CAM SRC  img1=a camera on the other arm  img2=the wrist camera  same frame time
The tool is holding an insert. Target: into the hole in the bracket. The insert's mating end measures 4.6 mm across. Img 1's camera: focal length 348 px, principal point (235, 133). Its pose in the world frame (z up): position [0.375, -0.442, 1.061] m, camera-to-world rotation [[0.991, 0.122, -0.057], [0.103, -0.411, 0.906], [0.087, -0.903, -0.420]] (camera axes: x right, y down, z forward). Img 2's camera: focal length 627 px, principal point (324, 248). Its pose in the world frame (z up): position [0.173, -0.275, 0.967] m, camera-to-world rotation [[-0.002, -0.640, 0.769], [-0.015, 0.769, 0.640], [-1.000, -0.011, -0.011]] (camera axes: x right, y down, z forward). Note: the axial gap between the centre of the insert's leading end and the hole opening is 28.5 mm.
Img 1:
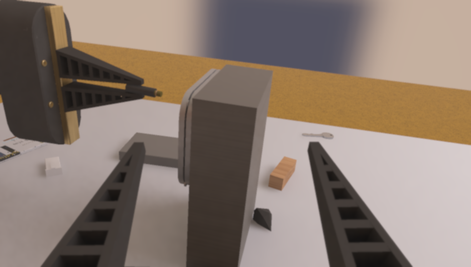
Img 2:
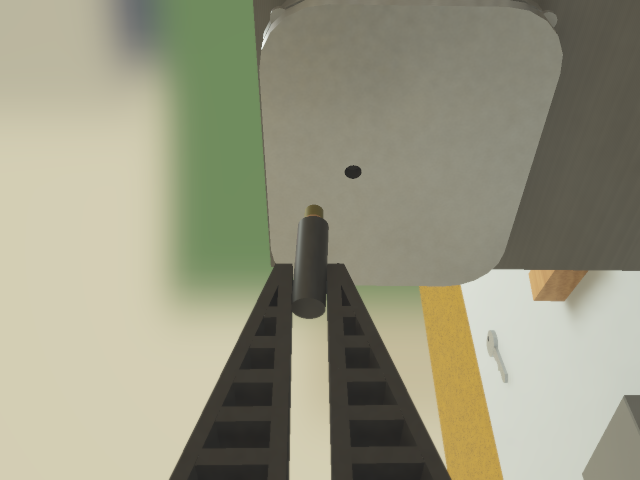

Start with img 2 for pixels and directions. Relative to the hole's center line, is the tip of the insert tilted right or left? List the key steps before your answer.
Tip at (314, 211)
20 mm back along its center line: (310, 273)
If it were straight, that would be at (313, 271)
The difference has a component of 3.0 px left
At about 4.5 px/mm, that's 3.0 / 4.5 = 0.7 mm
Its rear end leans asin(0.7 / 20) = 2° that way, so its tip points right
Answer: right

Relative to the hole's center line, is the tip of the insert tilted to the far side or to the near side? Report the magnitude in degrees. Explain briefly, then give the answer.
Tip at (314, 211)
20 mm back along its center line: (310, 273)
If it were straight, that would be at (313, 271)
The difference has a component of 2.3 px to the far side
At about 3.05 px/mm, that's 2.3 / 3.05 = 0.8 mm
Its rear end leans asin(0.8 / 20) = 2° that way, so its tip points to the near side
Answer: near side, 2°

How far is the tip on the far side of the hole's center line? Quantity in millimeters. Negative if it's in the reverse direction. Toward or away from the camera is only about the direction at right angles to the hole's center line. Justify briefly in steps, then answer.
Img 2: tip at (314, 211), hole at (353, 172)
Img 1: tip at (161, 94), hole at (198, 108)
Let g be the gap along the axis, d the offset away from img 2's camera, and s the offset to the right in img 2
s ≈ -10.4 mm
In img 2 it looks 8.9 mm out along the axis: 0.62 g + 0.78 d + 0.04 s = 8.9
In img 1 it looks 31.1 mm out along the axis: 0.97 g - 0.24 d - 0.09 s = 31.1
Solving: g = 28.5 mm, d = -10.7 mm
Answer: -10.7

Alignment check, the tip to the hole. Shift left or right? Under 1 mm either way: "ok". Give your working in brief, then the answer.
Tip at (314, 211), hole at (353, 172)
Gap along the axis ≈ 28.5 mm
Pushed straight in, it lands at (315, 141)
Its miss has a component of 37.0 px left
Scale that way ≈ 3.55 px/mm
Offset = 37.0 / 3.55 = 10.4 mm
Answer: right
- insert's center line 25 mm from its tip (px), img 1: (132, 88)
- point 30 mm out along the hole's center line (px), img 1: (164, 102)
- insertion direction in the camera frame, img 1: [0.98, 0.16, -0.14]
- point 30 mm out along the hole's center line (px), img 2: (356, 245)
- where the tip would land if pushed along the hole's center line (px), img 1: (195, 99)
